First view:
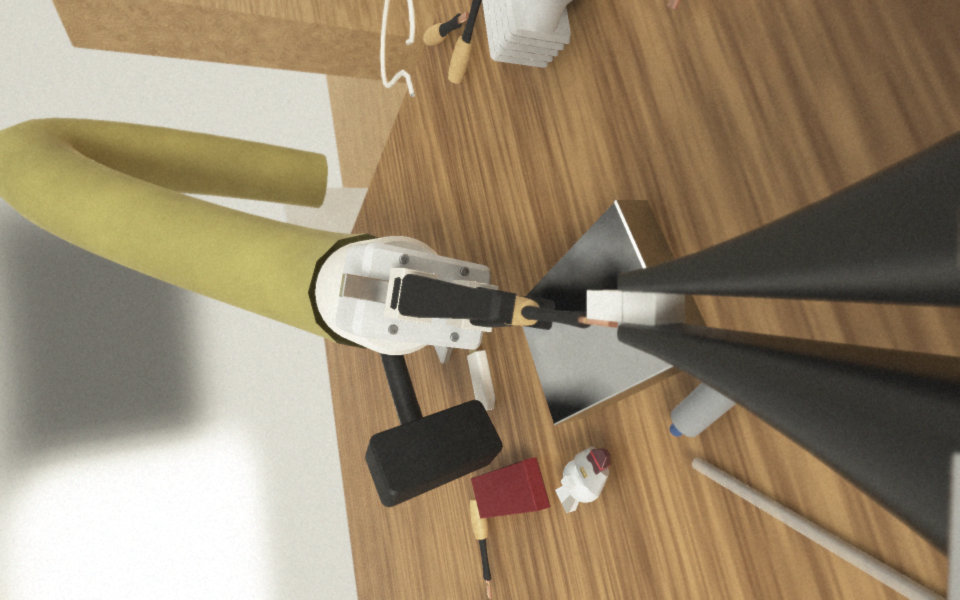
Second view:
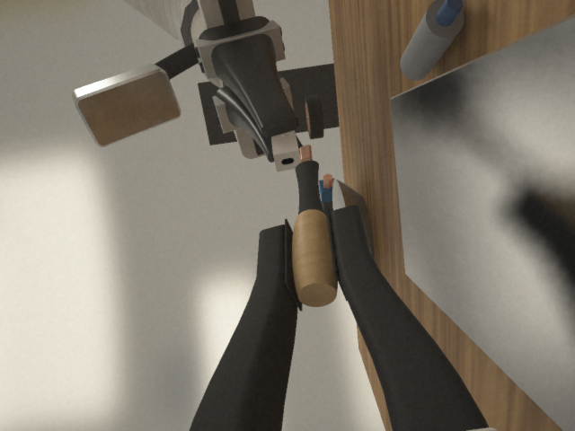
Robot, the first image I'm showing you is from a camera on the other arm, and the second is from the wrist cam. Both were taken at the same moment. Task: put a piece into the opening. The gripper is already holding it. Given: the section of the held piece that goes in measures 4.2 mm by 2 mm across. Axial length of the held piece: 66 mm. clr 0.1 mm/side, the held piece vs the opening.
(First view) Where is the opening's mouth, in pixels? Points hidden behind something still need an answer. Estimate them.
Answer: [601, 303]
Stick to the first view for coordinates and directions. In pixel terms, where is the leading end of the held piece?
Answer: [613, 324]
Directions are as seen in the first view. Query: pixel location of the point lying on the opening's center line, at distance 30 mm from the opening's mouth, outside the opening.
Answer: [541, 300]
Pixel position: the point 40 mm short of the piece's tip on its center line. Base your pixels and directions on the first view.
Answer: [530, 312]
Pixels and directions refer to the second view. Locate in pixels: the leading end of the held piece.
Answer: [305, 147]
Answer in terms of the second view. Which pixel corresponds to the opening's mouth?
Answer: [287, 161]
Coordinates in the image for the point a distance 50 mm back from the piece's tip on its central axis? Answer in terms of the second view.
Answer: [313, 246]
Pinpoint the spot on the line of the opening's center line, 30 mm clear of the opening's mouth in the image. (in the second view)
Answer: [295, 209]
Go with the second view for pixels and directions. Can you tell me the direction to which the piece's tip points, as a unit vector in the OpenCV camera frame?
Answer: [0.00, -0.66, 0.75]
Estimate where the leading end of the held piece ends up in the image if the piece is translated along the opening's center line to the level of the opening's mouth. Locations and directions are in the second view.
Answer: [304, 143]
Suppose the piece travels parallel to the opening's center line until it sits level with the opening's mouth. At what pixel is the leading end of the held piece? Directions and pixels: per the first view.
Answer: [621, 325]
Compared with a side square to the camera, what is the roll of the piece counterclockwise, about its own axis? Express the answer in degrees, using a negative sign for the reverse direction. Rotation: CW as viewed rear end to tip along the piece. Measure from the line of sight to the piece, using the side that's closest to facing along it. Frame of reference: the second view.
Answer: 14
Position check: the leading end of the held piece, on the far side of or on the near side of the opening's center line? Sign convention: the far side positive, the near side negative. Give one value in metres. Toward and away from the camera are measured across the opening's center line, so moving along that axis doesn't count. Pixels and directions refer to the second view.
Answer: -0.006
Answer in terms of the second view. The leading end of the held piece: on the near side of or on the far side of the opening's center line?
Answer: near side
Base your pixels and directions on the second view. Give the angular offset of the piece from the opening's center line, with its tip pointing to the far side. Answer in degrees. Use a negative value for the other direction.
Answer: -1
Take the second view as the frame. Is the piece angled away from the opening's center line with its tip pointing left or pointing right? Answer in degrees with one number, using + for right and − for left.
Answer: 5
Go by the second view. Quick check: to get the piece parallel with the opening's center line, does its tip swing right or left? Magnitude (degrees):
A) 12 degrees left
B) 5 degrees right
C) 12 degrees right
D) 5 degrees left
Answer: D
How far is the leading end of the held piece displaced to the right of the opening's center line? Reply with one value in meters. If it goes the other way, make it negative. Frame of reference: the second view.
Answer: 0.007
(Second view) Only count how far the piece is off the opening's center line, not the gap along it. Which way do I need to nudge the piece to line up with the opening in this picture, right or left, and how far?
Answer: Left, 7 mm
